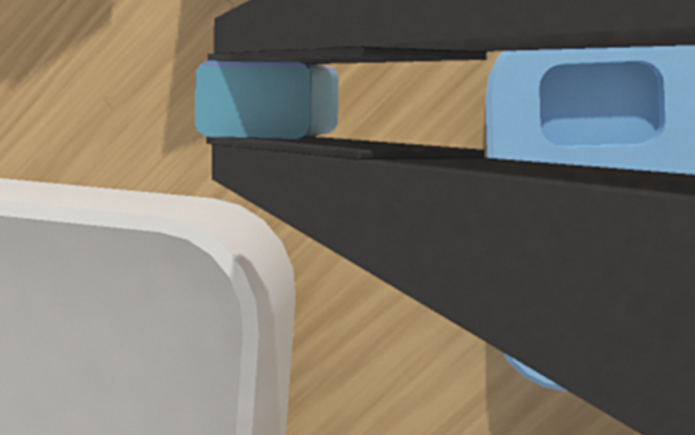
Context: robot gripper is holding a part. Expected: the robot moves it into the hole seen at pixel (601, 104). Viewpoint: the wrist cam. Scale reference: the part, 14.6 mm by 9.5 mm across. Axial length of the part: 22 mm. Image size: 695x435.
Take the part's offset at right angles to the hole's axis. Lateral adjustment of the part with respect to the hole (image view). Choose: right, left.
Right
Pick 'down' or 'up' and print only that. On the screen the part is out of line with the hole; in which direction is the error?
up
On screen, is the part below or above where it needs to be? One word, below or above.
above
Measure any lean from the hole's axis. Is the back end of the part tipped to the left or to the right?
left
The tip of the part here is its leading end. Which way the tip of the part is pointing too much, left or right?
It points too much to the right.
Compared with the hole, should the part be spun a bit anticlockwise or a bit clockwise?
anticlockwise
